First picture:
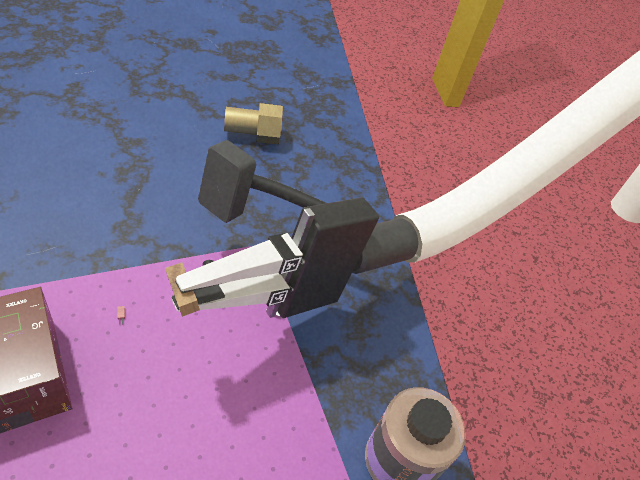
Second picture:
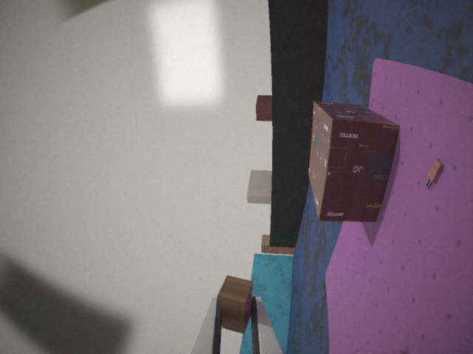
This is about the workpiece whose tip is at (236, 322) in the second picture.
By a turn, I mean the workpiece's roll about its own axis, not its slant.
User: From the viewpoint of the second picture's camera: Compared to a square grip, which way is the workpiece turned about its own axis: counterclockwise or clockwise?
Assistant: clockwise
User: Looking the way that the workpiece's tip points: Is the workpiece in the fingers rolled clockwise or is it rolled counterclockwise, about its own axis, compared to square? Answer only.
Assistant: clockwise
